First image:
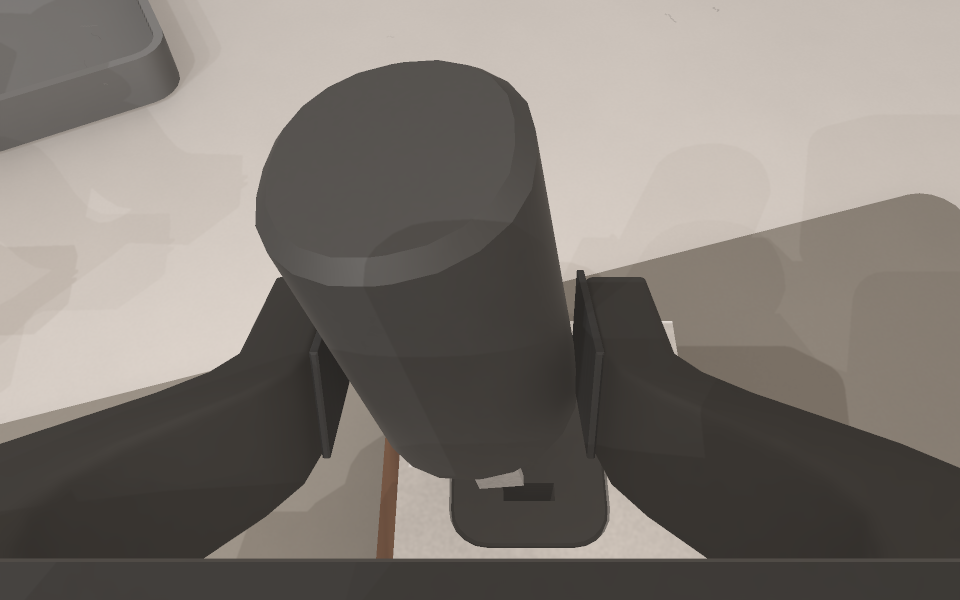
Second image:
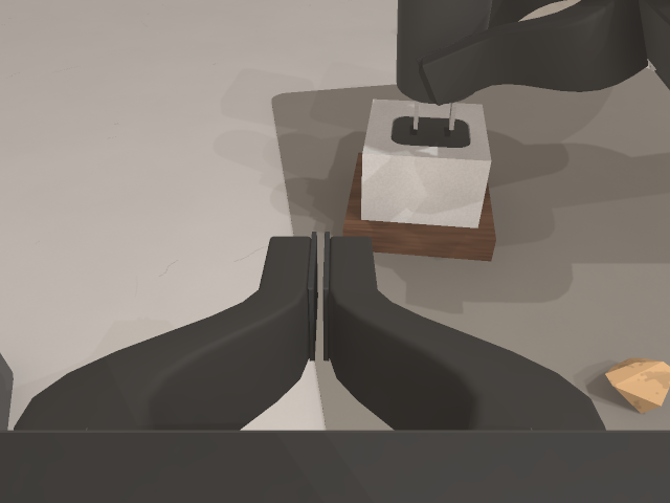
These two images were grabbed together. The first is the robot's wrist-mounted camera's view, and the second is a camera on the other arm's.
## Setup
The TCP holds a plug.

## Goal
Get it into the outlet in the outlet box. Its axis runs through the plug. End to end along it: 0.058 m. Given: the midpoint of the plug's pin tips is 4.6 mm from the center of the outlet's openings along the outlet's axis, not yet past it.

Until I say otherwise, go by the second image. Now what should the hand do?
Tilt the plug's top 11.0 deg away from the camera, pivoting on its tip. Shift the plug 0.7 mm left and 4.0 mm away from the camera. Then slide it straight in.
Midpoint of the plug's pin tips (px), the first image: [501, 442]
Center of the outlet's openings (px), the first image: [527, 451]
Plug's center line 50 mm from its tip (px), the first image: [413, 214]
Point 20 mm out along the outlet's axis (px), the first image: [534, 389]
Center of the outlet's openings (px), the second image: [430, 131]
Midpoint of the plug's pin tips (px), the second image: [433, 124]
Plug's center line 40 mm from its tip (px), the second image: [442, 18]
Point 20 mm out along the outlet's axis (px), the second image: [436, 79]
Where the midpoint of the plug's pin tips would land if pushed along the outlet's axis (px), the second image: [432, 136]
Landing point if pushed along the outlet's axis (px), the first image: [500, 454]
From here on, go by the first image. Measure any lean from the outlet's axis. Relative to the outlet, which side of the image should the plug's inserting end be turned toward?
Left
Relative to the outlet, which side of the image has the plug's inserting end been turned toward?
Right
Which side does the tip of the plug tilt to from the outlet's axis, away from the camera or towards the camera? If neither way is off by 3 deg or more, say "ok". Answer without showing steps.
ok
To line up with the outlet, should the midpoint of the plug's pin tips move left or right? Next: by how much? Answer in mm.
Right, 4.0 mm
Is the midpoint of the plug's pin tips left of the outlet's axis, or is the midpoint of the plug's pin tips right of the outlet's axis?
Left
